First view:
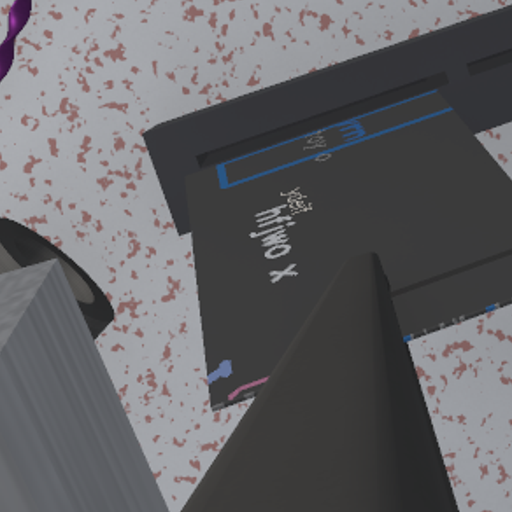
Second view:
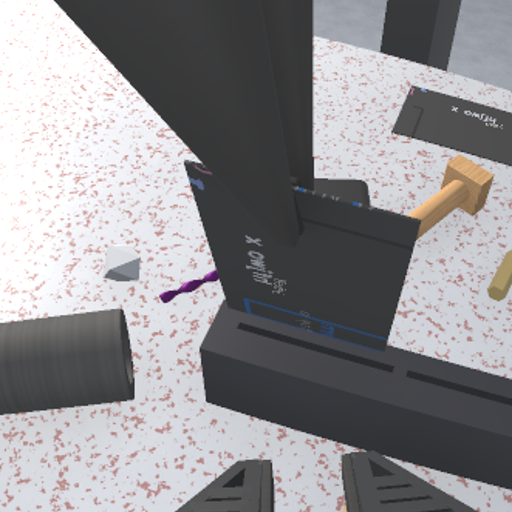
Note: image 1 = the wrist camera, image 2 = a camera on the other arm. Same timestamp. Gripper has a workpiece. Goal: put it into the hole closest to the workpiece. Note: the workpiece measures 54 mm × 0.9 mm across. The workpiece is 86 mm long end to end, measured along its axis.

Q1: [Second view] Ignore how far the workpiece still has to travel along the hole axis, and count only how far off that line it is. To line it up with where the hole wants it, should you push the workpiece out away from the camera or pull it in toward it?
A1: Push out
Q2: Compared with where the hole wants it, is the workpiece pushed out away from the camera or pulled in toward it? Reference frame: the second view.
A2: Pulled in
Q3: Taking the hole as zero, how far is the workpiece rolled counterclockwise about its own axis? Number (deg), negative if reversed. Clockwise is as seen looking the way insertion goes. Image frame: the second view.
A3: 0
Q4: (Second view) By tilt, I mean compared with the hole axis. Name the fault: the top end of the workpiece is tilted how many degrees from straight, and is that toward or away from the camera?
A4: 16 degrees toward the camera
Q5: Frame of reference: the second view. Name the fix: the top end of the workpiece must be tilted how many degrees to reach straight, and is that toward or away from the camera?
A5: 16 degrees away from the camera
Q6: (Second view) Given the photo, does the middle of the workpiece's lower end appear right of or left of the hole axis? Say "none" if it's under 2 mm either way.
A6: left
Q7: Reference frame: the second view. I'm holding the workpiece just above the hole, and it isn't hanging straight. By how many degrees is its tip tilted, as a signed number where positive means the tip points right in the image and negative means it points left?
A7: 3°
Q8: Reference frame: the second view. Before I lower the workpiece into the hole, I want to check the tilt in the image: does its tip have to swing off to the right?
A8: No
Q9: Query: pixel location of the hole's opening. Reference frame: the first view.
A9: [323, 119]
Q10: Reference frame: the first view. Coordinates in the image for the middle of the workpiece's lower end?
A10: [312, 134]
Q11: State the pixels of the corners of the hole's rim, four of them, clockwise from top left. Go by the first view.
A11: [195, 155], [445, 70], [449, 83], [200, 168]
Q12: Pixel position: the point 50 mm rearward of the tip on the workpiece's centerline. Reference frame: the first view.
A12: [355, 233]
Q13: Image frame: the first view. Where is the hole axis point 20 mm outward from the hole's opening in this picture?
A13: [328, 124]
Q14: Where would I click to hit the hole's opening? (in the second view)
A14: [314, 347]
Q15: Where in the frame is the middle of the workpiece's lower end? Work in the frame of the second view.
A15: [305, 329]
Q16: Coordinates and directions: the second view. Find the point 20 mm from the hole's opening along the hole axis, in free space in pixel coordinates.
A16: [318, 311]
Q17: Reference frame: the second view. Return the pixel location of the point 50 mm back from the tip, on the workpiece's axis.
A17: [302, 262]
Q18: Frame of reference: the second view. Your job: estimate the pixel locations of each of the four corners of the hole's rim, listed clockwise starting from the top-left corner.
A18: [239, 322], [394, 366], [392, 372], [236, 328]
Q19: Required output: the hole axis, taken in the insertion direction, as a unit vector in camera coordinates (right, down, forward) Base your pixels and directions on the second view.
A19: [-0.05, 0.63, 0.77]
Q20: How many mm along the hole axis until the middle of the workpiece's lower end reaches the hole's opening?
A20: 10.7 mm
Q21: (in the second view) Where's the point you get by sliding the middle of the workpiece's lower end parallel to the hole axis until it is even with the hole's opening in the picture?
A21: [303, 347]
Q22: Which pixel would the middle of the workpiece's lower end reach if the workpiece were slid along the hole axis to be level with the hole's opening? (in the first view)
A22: [310, 130]
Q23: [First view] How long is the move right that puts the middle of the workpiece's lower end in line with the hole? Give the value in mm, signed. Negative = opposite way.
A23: 2.9
